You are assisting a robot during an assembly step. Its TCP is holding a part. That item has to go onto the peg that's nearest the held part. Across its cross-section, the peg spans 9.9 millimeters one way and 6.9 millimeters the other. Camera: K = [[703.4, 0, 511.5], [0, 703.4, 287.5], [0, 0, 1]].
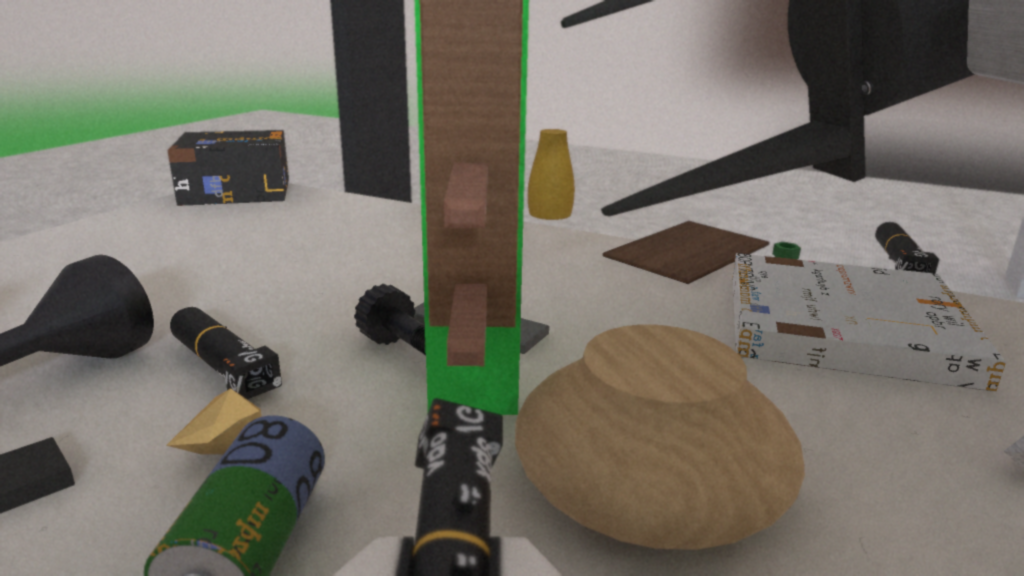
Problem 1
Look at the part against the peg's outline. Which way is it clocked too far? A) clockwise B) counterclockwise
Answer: A

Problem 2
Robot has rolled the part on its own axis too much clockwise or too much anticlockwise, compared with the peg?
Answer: clockwise

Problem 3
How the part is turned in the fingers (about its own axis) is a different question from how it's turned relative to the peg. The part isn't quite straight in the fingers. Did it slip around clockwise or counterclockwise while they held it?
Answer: It slipped around clockwise, 18.3 degrees.

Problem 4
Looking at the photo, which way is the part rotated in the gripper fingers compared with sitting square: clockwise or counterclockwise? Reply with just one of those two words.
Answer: clockwise

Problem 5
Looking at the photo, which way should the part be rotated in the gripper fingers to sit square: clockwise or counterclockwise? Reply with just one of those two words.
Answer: counterclockwise

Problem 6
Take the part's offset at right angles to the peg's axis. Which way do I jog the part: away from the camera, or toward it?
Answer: toward

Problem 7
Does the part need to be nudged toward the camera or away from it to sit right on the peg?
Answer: Toward it

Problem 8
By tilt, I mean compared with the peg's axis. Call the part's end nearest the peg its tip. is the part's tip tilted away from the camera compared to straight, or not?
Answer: no
